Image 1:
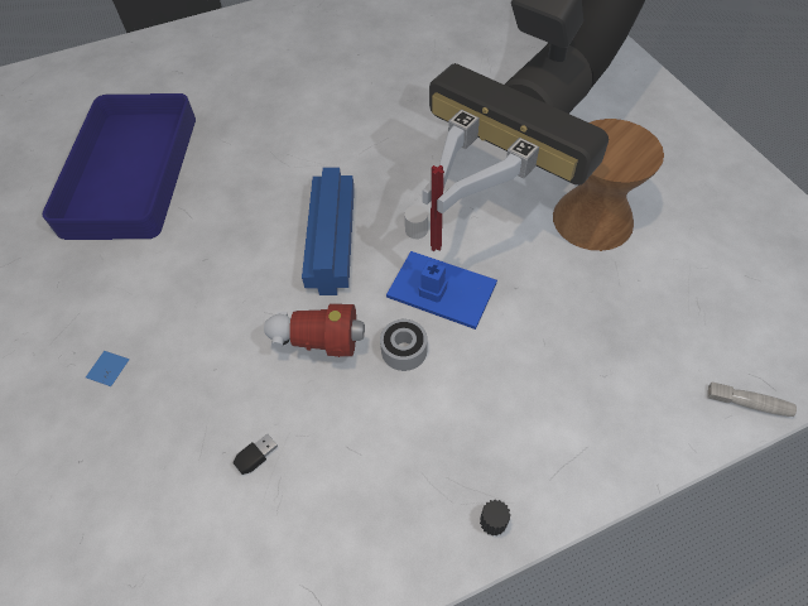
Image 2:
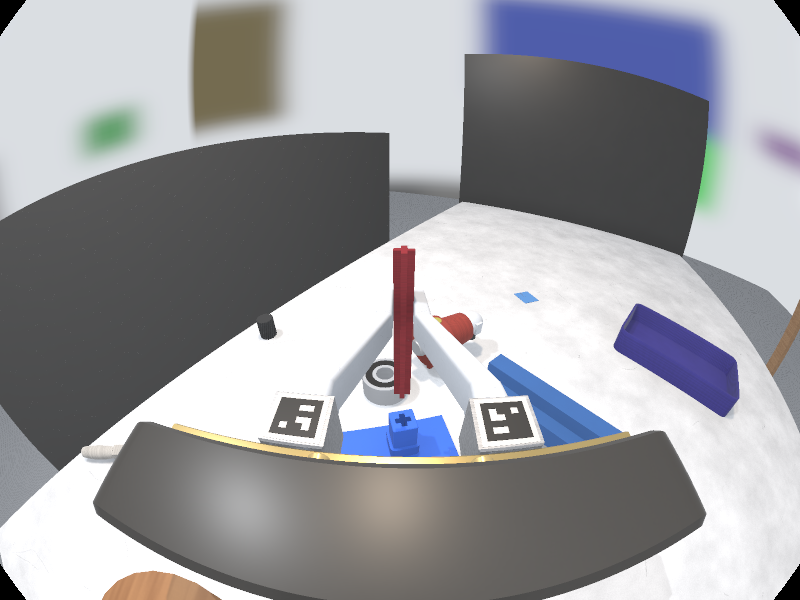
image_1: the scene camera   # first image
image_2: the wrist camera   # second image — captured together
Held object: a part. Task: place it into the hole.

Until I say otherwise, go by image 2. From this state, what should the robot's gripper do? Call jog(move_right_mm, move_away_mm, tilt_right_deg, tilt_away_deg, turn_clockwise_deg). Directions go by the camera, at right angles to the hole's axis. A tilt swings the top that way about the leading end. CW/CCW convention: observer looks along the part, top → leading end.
jog(1.0, 1.6, 0, 0, -14)
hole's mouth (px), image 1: (433, 269)
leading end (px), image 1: (435, 247)
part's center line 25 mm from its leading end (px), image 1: (436, 226)
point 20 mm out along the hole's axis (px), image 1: (433, 254)
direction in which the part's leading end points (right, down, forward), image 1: [0.03, 0.55, 0.83]
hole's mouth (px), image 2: (403, 419)
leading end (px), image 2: (402, 392)
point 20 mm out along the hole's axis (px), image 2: (403, 399)
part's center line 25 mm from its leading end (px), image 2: (402, 359)
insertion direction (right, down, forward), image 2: [-0.01, 0.86, 0.51]
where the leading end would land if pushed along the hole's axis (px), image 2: (401, 421)
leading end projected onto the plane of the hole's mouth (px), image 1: (435, 269)
